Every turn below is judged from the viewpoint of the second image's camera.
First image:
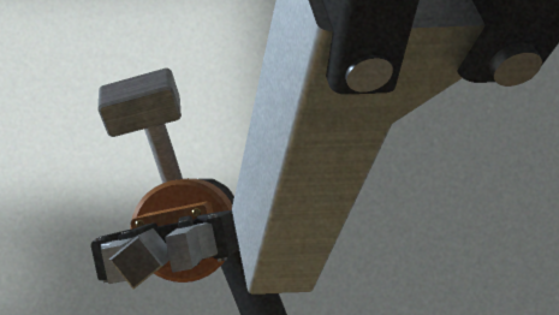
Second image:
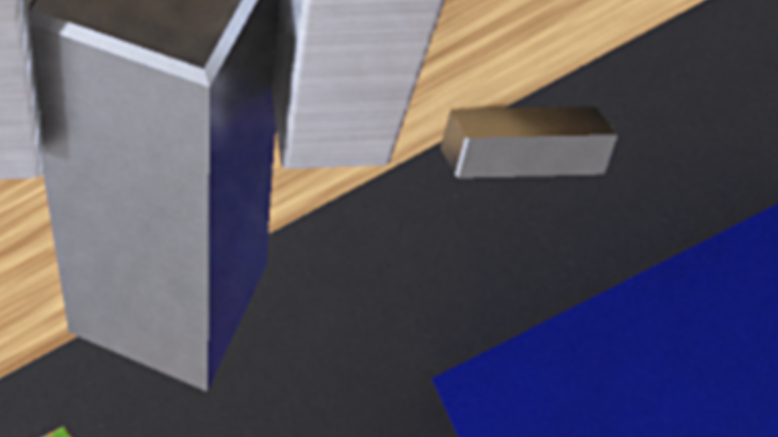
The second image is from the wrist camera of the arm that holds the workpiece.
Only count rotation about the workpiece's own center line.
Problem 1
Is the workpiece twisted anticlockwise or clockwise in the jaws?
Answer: clockwise
